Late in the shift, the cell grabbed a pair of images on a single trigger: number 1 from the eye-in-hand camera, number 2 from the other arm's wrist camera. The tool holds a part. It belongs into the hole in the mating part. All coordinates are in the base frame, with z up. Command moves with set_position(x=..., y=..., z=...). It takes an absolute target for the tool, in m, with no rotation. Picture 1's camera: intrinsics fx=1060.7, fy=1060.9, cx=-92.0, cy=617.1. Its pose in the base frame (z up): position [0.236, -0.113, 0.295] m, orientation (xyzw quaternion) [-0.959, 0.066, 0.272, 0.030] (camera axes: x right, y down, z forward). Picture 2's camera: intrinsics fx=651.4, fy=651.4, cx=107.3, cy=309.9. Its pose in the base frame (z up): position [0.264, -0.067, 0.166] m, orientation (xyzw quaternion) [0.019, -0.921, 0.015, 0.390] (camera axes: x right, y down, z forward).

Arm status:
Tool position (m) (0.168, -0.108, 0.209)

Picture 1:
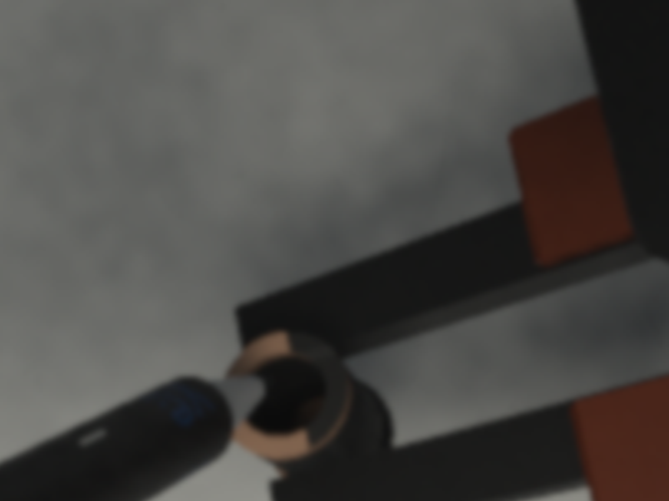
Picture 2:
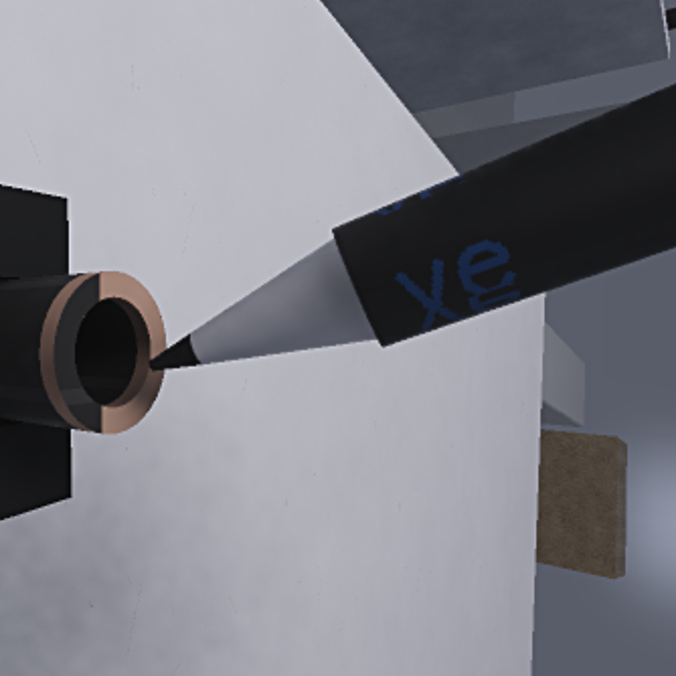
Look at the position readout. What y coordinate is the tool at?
-0.108 m
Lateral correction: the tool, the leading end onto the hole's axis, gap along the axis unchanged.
set_position(x=0.168, y=-0.110, z=0.209)
